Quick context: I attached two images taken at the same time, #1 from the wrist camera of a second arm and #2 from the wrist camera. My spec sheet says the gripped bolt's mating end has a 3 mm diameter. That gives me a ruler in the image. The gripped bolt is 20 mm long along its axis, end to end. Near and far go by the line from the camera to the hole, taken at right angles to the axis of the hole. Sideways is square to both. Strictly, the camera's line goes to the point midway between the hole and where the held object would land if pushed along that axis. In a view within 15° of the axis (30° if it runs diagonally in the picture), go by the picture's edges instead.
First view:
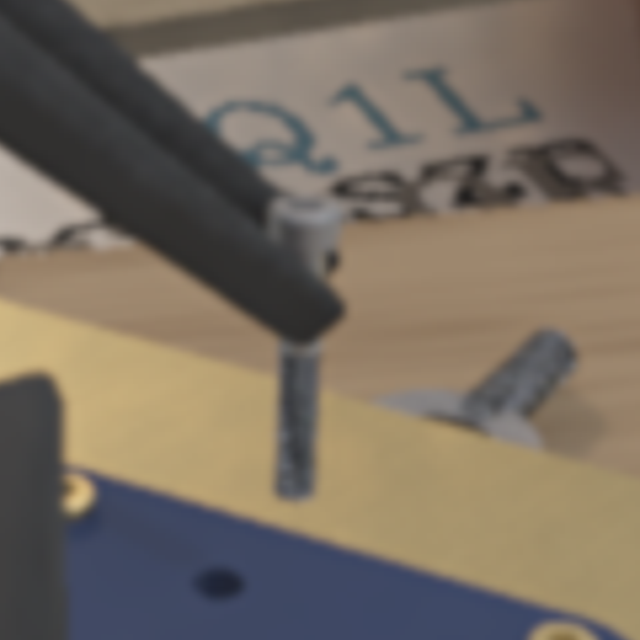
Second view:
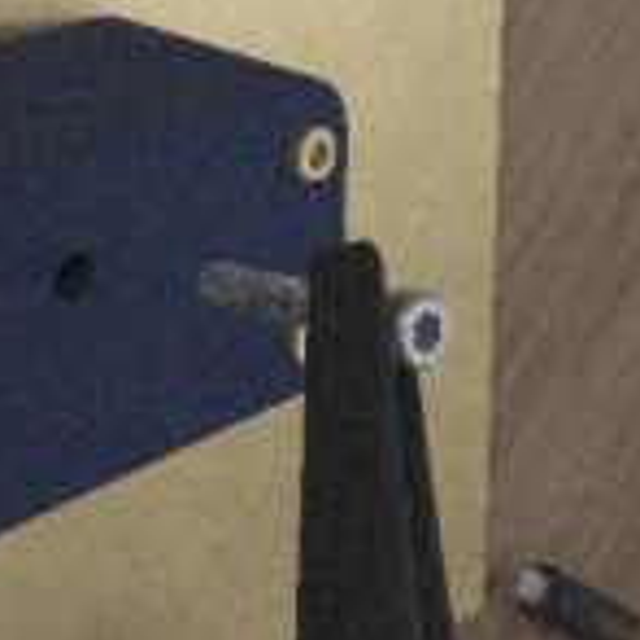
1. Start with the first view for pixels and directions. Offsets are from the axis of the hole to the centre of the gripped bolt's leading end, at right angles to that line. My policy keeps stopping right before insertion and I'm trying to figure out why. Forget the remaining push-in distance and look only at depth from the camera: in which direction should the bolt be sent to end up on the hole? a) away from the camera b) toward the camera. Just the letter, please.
a
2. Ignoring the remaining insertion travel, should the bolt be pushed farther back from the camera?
Yes.
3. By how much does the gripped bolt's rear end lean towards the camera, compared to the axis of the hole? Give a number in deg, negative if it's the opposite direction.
-11
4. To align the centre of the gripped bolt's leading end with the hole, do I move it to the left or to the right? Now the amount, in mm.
left, 5 mm
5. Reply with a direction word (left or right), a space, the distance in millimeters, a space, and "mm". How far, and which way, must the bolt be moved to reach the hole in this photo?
left 5 mm
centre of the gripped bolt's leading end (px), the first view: (294, 494)
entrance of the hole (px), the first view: (218, 583)
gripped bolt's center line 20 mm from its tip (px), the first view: (304, 212)
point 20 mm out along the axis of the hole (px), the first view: (226, 338)
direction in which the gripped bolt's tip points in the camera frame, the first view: [-0.01, 0.95, 0.32]
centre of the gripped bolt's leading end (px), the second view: (213, 283)
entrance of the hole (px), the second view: (74, 277)
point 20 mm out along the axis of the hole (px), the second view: (283, 369)
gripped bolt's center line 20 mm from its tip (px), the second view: (421, 331)
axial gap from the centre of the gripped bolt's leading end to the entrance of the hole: 9 mm
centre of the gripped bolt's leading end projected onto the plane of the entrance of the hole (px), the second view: (127, 247)
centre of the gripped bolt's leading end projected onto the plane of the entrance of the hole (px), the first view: (289, 598)
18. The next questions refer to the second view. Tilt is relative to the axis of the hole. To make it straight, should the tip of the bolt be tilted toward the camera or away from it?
The tip should be tilted 9° toward the camera.
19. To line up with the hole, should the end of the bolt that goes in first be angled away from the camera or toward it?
toward
